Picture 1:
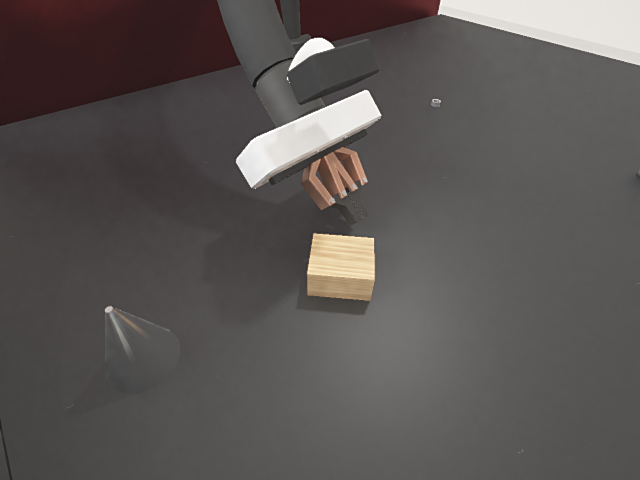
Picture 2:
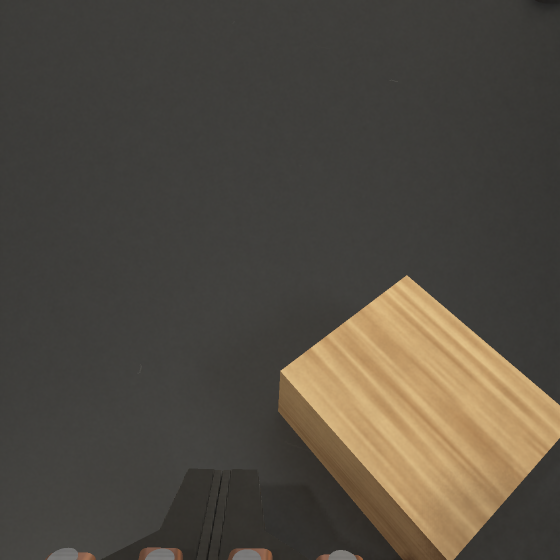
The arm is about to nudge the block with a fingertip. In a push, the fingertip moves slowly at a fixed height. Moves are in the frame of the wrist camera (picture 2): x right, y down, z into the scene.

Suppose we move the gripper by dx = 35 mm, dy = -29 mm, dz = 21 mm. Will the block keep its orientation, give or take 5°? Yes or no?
No
